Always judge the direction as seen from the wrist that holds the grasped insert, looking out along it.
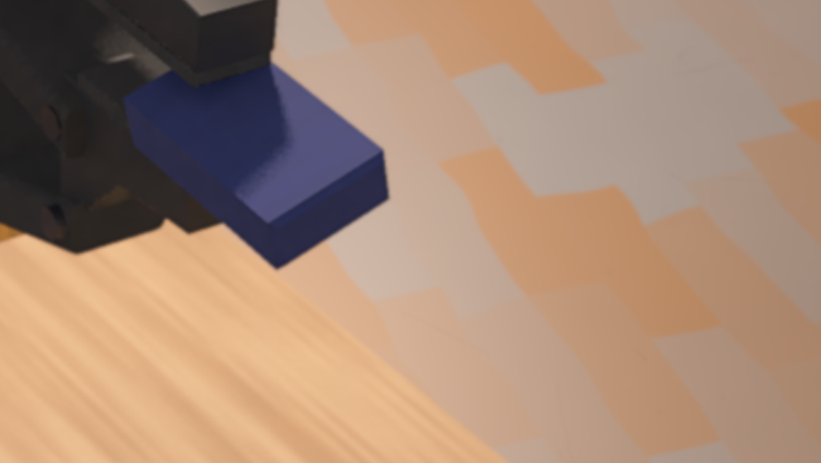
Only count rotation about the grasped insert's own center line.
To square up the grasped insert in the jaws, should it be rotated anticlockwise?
Yes
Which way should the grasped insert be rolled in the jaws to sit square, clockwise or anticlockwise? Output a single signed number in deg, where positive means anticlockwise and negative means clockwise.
16
